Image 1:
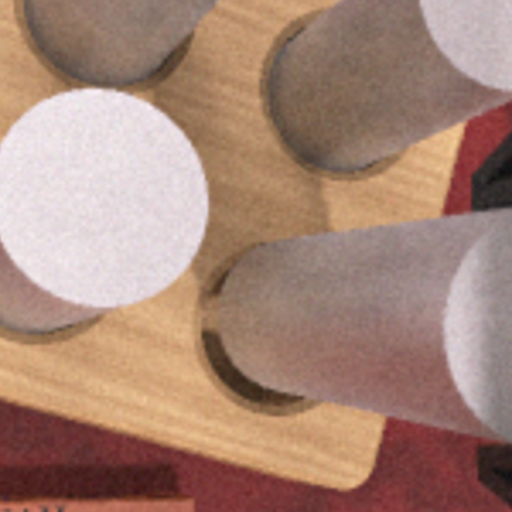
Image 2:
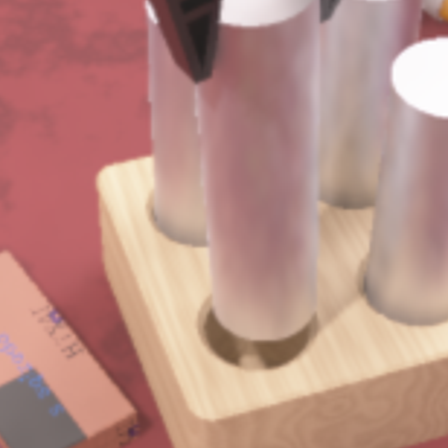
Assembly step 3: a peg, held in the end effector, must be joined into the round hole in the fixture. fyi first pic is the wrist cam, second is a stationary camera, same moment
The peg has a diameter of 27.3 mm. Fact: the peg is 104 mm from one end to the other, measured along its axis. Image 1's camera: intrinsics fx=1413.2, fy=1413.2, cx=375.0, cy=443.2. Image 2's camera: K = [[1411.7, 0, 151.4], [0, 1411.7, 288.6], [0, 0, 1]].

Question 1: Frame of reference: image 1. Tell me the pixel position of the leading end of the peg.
(291, 315)
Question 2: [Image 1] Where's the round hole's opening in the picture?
(278, 329)
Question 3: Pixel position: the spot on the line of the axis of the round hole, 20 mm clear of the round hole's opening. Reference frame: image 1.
(311, 324)
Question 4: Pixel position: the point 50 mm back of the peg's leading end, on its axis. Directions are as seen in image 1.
(388, 320)
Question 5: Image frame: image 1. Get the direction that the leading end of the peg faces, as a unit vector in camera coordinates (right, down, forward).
[-0.34, -0.10, 0.94]
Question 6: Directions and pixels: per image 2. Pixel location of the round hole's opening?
(257, 323)
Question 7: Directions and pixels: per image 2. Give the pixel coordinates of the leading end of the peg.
(264, 299)
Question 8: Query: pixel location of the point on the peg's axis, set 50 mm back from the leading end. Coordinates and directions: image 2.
(259, 166)
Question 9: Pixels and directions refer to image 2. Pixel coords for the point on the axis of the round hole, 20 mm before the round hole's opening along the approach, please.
(259, 273)
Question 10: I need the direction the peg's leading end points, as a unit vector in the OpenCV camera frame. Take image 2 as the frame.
[0.08, 0.63, 0.77]
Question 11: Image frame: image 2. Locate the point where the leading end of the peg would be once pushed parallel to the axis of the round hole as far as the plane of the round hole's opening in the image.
(263, 319)
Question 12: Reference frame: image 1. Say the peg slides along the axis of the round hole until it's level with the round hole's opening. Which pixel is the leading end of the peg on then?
(278, 318)
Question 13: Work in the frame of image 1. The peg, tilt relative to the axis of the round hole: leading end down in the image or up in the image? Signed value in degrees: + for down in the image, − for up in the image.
-4
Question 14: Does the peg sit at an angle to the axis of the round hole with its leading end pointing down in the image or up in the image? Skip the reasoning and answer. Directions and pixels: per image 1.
up
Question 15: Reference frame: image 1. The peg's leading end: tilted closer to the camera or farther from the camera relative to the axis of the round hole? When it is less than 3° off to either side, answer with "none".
none
